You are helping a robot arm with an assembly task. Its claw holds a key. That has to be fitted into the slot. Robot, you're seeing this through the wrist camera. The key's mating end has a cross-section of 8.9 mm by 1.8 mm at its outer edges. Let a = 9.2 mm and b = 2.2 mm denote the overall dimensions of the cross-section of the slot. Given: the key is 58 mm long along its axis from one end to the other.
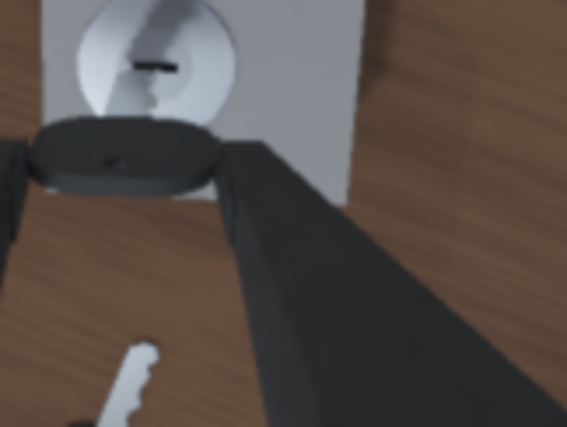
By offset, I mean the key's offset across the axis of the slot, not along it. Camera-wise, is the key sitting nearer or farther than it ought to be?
farther

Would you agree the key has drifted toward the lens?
No

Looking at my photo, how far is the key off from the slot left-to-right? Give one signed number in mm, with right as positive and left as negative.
-2.6 mm
